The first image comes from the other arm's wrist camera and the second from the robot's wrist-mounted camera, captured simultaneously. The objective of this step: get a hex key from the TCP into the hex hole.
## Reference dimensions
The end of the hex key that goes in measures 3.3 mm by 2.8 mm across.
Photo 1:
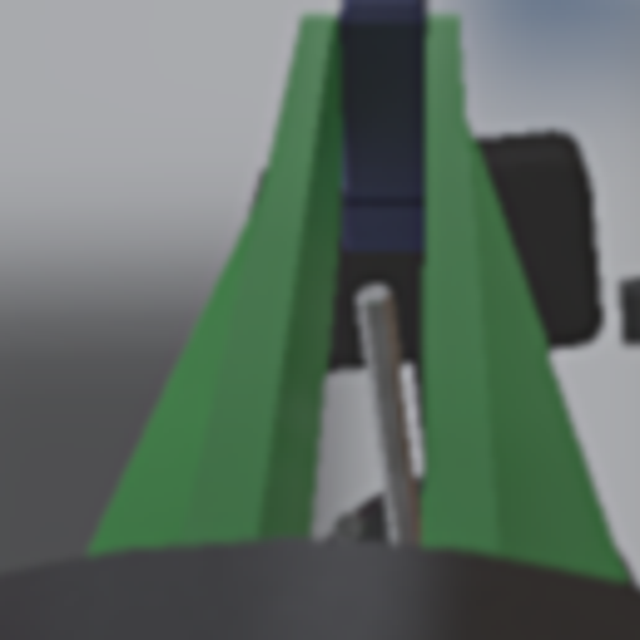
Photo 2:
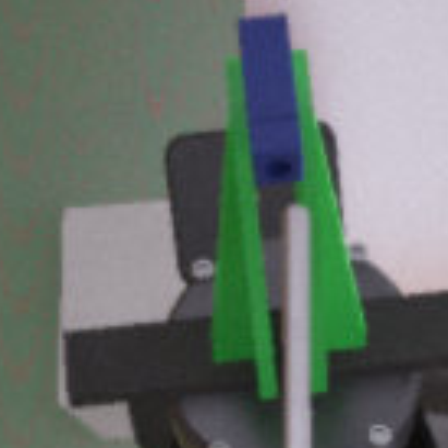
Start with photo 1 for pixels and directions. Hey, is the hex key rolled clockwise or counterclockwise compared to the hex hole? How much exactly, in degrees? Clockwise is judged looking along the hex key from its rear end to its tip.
Hard to tell from this view: probably between 17° clockwise and 30° counterclockwise. I'd look again from closer, or from another side.
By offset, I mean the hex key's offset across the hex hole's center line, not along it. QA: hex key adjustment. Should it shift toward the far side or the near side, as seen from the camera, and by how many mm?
Near side, 5.8 mm
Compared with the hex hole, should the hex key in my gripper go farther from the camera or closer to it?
It should go closer to the camera.
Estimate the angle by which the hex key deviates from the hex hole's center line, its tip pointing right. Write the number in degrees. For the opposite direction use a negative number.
-5
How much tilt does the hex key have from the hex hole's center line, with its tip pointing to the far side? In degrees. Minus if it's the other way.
6
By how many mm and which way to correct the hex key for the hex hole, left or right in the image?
1.4 mm right
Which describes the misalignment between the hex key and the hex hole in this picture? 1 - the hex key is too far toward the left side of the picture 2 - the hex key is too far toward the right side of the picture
1
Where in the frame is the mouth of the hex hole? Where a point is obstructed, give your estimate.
(388, 231)
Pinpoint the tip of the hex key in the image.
(374, 293)
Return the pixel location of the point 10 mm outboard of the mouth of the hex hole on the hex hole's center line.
(389, 319)
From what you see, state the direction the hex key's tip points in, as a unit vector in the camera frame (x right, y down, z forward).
[-0.10, -0.90, -0.43]
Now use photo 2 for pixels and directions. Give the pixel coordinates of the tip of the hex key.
(296, 211)
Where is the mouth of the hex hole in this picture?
(278, 168)
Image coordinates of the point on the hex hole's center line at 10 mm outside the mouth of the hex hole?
(284, 230)
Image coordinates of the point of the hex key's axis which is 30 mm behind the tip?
(296, 430)
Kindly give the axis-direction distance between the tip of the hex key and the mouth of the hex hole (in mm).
11.5 mm
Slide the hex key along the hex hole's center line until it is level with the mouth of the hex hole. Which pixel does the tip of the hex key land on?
(287, 138)
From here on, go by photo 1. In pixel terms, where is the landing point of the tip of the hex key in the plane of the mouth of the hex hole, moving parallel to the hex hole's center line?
(371, 194)
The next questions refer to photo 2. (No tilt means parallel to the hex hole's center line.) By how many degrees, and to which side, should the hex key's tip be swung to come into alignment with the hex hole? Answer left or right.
6 degrees, left
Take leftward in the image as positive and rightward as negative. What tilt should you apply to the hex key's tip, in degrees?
6°
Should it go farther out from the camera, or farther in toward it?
Farther out from the camera, 5.6 mm.
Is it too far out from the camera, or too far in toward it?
Too far in toward the camera, 5.6 mm.
